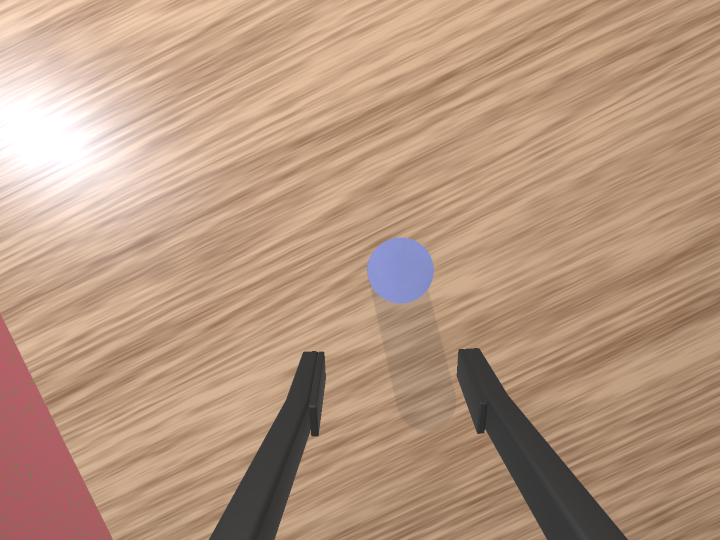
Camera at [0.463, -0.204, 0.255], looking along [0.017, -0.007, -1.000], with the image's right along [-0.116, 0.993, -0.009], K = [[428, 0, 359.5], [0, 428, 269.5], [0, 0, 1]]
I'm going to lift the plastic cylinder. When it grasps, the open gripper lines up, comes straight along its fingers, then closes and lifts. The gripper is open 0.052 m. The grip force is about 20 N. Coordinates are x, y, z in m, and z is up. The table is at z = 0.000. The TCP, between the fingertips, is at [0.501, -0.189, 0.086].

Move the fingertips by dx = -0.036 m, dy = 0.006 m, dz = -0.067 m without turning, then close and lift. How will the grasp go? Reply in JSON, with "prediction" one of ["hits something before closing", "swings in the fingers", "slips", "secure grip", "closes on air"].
{"prediction": "secure grip"}

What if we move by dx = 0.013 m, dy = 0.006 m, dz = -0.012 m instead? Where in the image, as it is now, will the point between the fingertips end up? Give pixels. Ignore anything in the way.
[400, 389]

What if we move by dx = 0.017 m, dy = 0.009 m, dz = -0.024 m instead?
[402, 391]

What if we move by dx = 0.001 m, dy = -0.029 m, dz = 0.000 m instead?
[318, 357]

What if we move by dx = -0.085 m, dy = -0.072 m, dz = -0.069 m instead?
[271, 166]

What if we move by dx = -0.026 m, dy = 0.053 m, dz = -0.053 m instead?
[493, 301]

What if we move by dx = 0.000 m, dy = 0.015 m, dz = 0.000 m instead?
[427, 367]

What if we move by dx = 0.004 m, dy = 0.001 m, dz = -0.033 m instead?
[387, 356]

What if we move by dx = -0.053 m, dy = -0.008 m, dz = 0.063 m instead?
[402, 208]
